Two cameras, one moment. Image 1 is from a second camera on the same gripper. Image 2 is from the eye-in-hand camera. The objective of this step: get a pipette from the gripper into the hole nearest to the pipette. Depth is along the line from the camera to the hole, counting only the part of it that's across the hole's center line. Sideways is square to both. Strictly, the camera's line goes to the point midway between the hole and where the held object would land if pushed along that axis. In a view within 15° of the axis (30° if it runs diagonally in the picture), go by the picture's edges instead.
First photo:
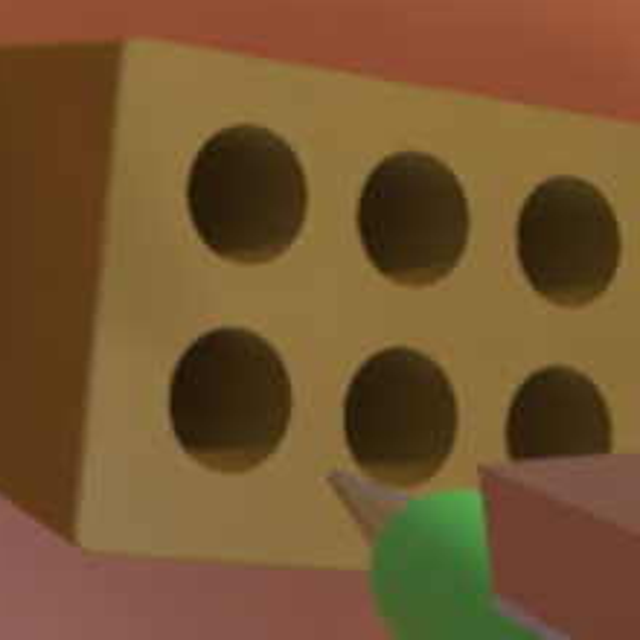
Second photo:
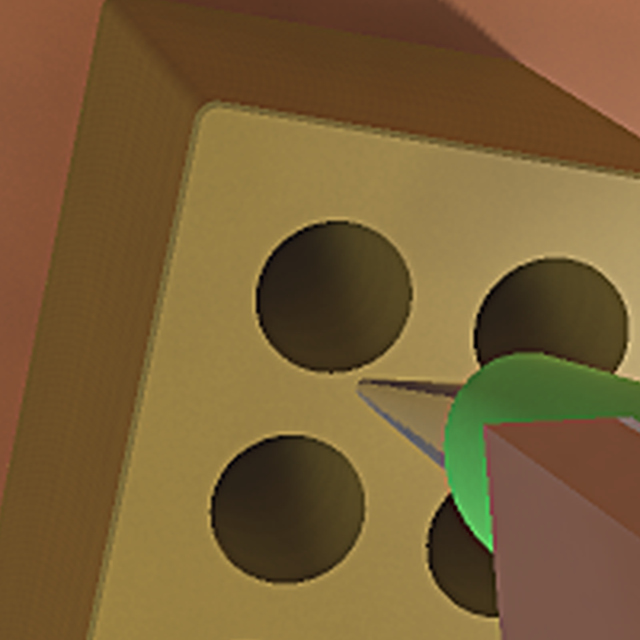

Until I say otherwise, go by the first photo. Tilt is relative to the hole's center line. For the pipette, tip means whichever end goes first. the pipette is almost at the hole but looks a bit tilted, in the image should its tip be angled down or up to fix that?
its tip should be angled down.

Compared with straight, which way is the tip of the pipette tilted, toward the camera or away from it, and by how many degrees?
Away from the camera, 20°

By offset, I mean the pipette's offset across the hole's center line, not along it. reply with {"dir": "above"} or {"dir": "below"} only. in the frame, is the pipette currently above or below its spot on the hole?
{"dir": "below"}

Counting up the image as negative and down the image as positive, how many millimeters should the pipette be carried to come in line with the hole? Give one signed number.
-4.2 mm

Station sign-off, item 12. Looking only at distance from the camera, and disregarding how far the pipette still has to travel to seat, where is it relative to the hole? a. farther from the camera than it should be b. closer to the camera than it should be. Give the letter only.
a

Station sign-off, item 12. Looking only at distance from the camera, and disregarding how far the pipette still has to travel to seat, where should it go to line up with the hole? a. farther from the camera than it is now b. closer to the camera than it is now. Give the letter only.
b

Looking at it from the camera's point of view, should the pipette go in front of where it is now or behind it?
front
